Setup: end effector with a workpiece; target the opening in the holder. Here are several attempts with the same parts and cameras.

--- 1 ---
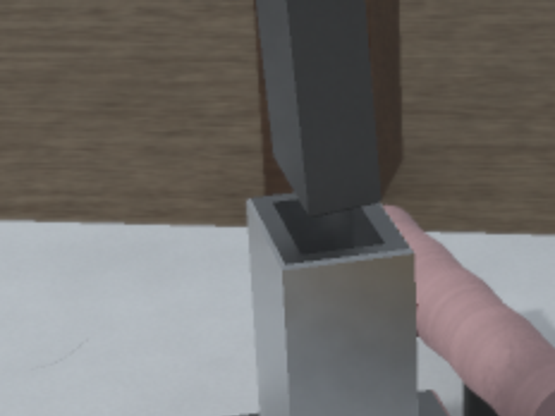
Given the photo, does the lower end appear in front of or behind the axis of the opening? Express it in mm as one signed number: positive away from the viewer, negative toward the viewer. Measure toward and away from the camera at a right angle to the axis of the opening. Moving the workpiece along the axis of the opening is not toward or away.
2.2

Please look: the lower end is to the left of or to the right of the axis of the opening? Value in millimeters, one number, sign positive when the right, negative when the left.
0.1

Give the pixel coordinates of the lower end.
(326, 181)

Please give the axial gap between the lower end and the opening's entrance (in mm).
3.5 mm

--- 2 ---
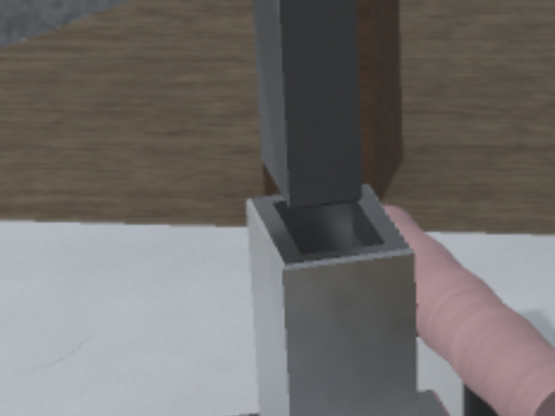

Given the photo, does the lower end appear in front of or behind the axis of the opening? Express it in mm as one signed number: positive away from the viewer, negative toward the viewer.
3.4

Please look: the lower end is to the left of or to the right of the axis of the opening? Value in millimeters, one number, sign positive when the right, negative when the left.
-1.5

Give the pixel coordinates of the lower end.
(310, 182)

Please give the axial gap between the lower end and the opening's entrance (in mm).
3.2 mm

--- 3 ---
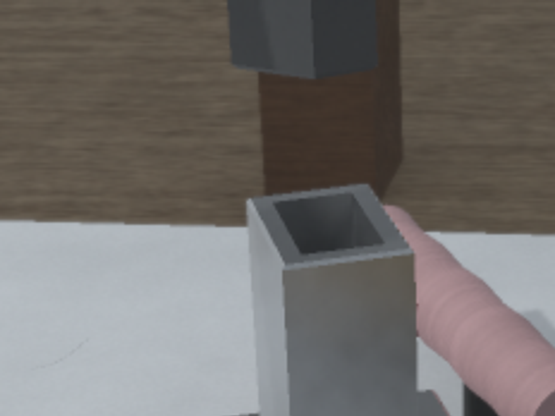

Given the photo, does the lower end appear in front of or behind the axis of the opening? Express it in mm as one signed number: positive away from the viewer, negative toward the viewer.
-0.1

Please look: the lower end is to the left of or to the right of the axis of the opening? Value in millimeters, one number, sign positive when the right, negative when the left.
-1.7

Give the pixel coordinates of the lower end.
(303, 69)

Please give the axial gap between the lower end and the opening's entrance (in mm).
16.0 mm

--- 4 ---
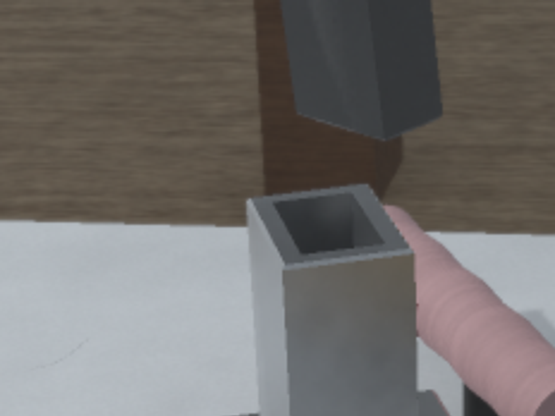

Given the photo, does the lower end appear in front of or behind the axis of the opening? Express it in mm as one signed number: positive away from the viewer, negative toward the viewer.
3.1

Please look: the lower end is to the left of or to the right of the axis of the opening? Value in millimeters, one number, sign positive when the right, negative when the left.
4.6

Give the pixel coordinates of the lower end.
(368, 118)

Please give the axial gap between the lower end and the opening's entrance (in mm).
9.6 mm

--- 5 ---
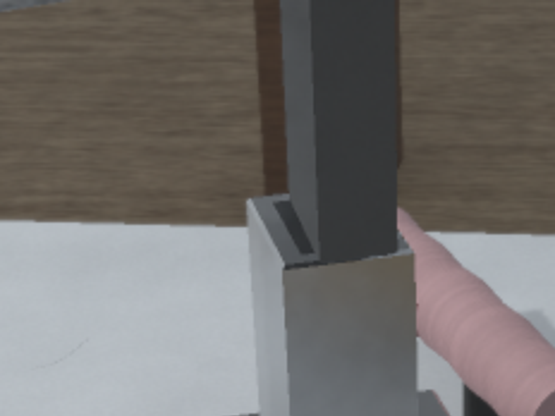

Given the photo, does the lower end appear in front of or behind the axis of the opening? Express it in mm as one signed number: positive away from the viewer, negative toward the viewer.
-12.0

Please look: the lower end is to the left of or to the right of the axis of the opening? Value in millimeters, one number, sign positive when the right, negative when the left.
1.4

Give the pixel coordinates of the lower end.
(342, 228)

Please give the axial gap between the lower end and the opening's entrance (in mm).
3.9 mm

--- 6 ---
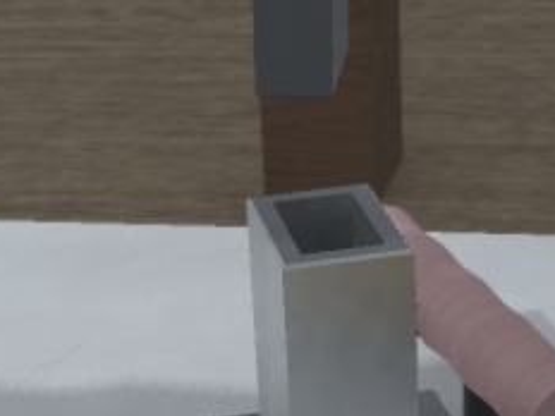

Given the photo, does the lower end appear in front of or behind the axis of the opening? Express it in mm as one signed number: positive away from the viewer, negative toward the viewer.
-1.0

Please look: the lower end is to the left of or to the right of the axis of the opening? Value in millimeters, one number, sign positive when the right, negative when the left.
-1.8

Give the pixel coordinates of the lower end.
(302, 75)

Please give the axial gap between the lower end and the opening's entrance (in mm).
15.7 mm

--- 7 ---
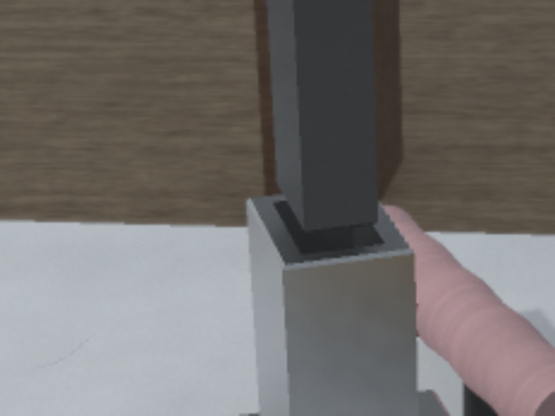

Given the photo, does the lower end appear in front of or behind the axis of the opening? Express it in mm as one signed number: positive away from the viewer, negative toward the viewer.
0.0

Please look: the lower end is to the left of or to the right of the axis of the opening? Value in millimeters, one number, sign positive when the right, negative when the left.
0.0

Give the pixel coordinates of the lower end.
(326, 206)

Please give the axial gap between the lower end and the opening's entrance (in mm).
1.8 mm

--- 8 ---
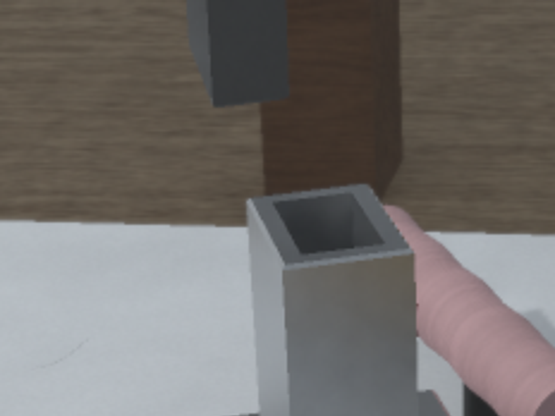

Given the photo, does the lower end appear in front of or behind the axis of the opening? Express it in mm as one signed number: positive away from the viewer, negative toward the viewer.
0.5

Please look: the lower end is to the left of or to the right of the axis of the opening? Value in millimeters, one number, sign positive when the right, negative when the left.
-8.1

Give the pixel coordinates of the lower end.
(237, 74)

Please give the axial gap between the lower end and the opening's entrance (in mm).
15.8 mm
